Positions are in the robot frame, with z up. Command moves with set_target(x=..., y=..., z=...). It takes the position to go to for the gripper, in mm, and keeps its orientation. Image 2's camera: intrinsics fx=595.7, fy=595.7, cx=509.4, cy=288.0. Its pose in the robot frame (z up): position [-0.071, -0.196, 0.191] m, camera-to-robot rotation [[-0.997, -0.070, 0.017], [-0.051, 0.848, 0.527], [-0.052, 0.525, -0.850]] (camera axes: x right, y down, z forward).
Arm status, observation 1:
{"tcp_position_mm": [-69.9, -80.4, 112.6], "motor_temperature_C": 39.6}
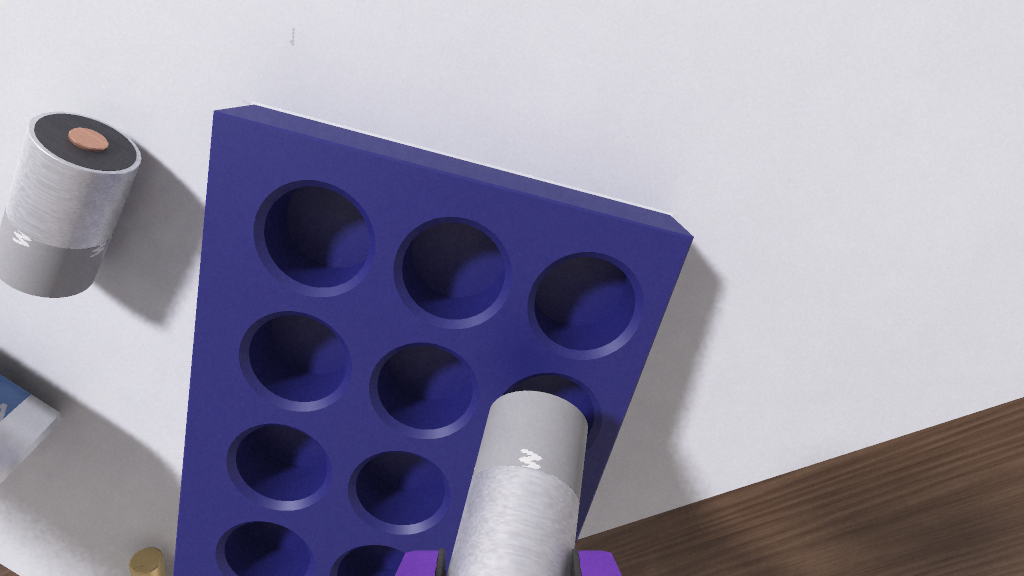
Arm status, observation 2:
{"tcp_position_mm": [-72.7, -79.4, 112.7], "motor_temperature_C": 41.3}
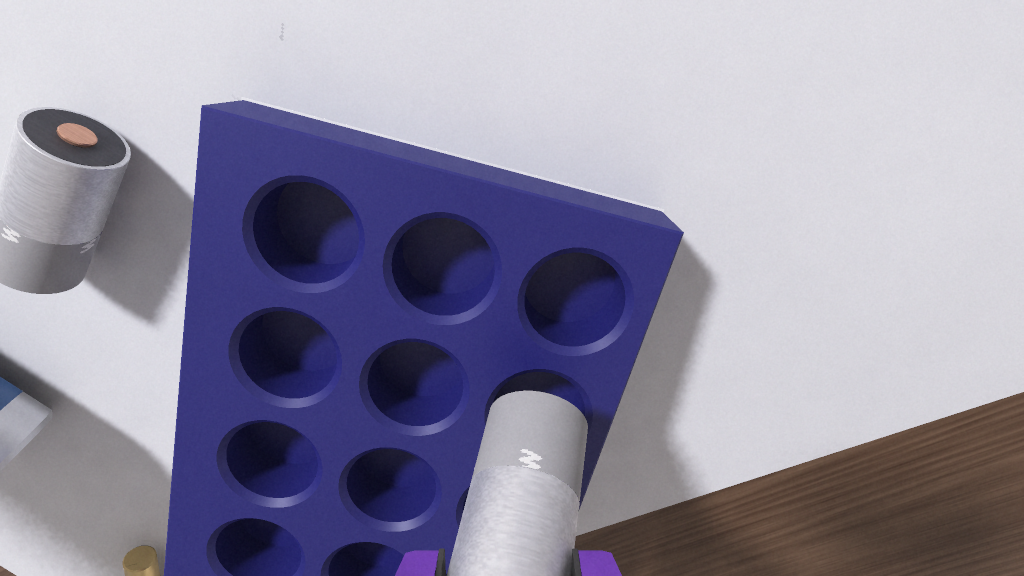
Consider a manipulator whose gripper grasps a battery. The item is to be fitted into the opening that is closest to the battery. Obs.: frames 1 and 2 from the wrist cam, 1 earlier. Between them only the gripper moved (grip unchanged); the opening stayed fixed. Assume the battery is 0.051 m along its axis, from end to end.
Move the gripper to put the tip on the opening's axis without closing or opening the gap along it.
set_target(x=-74.3, y=-70.1, z=114.5)

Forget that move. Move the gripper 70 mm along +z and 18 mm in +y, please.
set_target(x=-72.7, y=-61.4, z=182.7)

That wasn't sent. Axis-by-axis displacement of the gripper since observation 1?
[-2.8, 1.0, 0.1]
